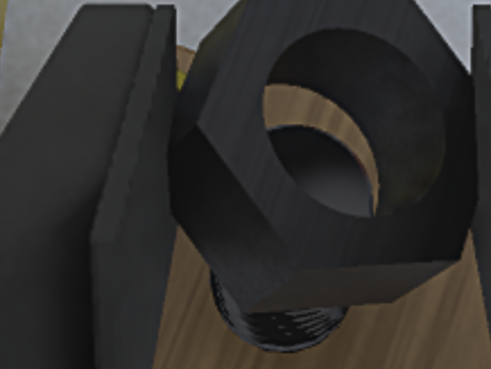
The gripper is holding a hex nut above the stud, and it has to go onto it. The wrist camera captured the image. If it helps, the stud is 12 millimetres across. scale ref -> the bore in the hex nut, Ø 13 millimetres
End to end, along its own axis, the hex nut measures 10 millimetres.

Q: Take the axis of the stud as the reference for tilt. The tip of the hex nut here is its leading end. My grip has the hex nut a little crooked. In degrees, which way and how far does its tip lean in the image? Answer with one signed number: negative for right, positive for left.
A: 21°

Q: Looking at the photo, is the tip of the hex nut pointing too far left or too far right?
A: It's pointing too far left.

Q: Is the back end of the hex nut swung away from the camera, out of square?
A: Yes

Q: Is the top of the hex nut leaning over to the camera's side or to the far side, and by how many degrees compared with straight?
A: To the far side, 3 degrees.
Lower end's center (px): (293, 172)
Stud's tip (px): (293, 197)
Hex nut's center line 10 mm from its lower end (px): (355, 121)
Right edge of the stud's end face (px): (373, 207)
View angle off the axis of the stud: 19 degrees
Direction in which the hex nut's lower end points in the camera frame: [-0.41, 0.42, 0.81]
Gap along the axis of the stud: 5.2 mm
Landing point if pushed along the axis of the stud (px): (290, 197)
